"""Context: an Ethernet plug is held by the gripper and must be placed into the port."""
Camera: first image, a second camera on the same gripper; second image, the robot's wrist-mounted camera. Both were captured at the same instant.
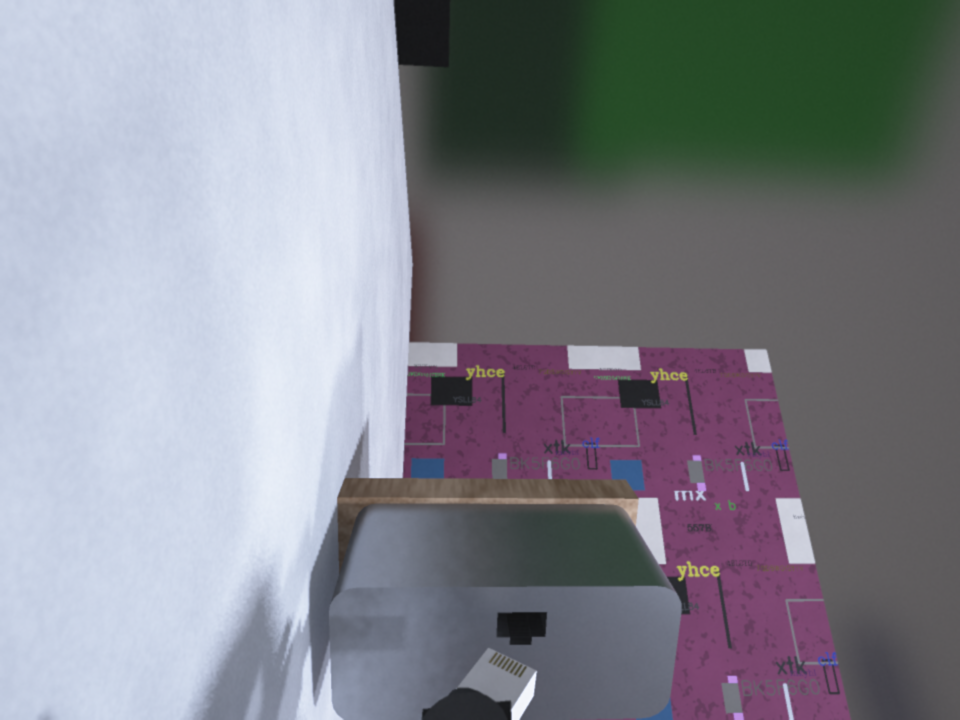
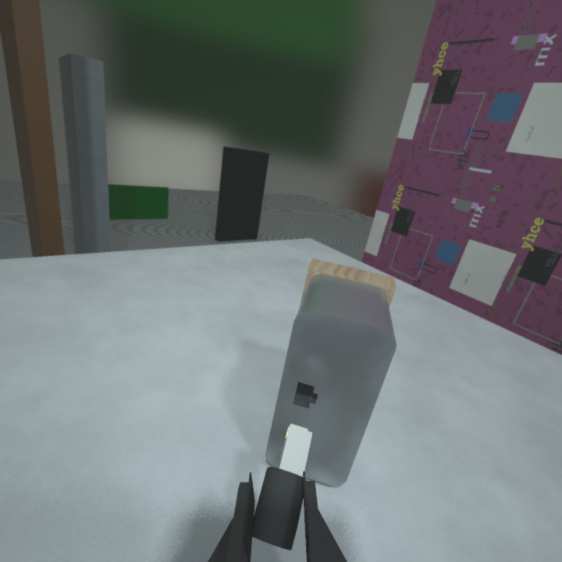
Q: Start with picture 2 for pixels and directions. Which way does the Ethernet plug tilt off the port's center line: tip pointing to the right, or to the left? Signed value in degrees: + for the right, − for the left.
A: +1

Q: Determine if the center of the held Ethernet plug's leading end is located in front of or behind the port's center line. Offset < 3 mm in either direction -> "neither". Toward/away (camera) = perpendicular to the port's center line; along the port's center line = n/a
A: behind

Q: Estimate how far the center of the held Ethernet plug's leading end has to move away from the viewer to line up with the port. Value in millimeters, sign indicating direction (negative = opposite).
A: -4

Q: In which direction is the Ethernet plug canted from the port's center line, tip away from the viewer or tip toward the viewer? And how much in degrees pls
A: toward, 32°

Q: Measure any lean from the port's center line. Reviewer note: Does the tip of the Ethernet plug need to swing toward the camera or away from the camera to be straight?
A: The tip needs to swing 32° away from the camera.

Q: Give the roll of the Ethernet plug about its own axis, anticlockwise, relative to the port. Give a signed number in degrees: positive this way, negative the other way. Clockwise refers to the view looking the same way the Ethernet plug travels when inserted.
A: -3
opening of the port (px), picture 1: (521, 624)
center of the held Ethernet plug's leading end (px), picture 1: (511, 670)
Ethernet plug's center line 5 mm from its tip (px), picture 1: (500, 686)
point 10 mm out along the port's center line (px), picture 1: (527, 654)
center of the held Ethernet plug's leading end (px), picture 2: (297, 428)
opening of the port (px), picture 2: (303, 395)
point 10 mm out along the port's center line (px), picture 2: (299, 413)
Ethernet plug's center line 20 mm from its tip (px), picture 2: (283, 489)
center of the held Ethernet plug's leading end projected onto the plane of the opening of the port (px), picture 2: (303, 403)
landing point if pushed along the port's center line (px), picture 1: (504, 627)

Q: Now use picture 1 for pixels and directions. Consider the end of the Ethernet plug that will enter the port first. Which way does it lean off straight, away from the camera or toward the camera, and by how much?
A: Away from the camera, 7°
